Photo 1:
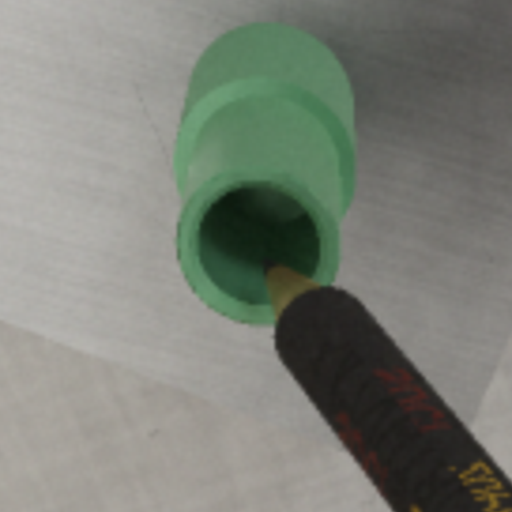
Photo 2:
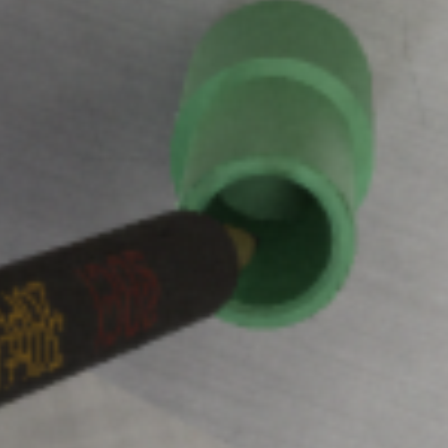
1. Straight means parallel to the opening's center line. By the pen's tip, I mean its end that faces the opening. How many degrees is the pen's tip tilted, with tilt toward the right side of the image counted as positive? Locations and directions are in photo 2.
17°
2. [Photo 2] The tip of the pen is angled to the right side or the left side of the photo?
It is angled to the right side.
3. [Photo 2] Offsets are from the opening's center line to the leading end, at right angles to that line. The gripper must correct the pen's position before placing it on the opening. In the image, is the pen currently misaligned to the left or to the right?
To the left
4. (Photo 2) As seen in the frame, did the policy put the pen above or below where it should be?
Above
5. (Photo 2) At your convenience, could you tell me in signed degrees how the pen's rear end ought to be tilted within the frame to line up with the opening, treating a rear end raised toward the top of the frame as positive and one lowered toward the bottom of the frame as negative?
-7°
